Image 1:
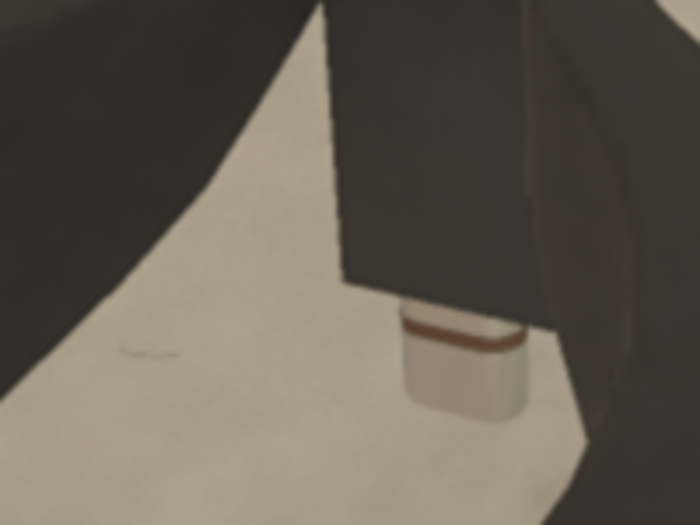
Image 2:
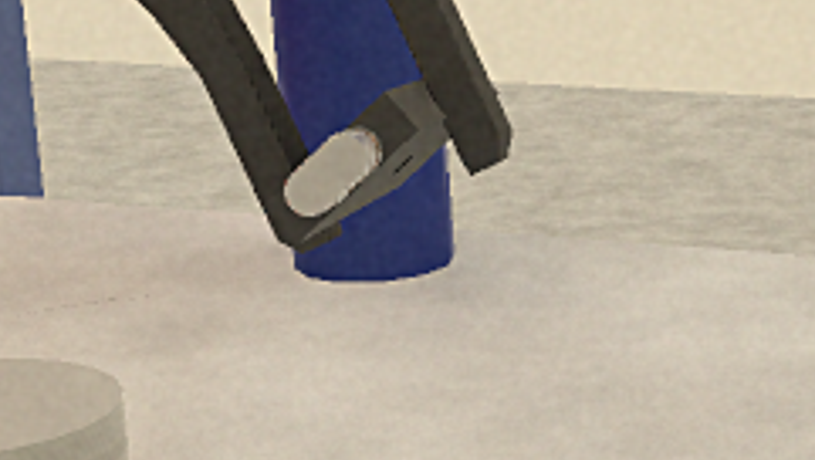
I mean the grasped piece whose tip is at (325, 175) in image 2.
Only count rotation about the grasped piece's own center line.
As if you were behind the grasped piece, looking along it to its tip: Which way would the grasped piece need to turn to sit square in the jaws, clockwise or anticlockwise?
anticlockwise
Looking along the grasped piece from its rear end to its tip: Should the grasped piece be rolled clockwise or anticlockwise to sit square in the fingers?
anticlockwise
